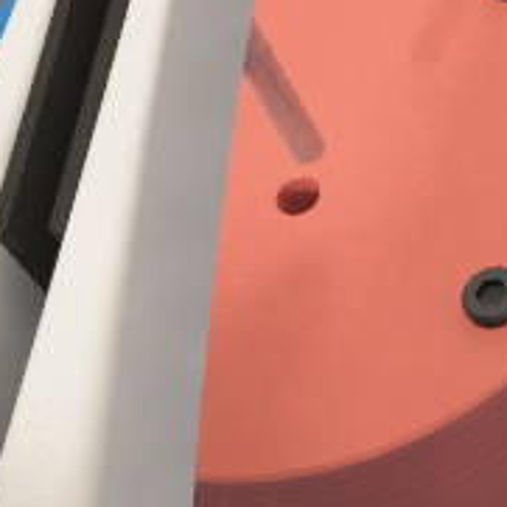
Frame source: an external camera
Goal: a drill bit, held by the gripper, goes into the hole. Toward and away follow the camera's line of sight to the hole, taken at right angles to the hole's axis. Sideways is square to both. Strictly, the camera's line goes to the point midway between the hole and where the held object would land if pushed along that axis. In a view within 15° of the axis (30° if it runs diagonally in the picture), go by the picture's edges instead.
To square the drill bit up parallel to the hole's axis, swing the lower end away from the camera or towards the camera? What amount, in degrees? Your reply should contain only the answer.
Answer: Towards, 2.3 degrees
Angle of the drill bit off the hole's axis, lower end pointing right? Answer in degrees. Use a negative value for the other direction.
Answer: -0.2
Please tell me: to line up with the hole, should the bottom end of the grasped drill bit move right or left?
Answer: Left
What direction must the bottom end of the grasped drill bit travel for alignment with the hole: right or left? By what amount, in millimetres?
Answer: Left, 3 mm
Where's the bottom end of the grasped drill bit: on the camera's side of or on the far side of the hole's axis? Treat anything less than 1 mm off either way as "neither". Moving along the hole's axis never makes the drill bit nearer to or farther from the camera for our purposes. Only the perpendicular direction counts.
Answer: Camera's side
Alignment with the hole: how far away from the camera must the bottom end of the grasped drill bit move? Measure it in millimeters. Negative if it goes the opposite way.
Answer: +5
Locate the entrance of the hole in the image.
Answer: [297, 195]
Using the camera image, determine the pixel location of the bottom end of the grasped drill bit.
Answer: [309, 150]
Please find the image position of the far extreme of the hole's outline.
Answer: [288, 180]
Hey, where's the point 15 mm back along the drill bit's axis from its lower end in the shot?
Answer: [262, 70]
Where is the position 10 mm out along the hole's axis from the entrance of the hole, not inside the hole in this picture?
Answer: [266, 143]
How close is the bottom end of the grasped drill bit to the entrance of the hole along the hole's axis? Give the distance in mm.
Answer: 13 mm
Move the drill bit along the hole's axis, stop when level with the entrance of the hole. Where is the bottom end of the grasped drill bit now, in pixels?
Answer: [347, 215]
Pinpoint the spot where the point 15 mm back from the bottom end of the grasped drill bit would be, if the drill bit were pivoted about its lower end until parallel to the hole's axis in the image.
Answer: [258, 66]
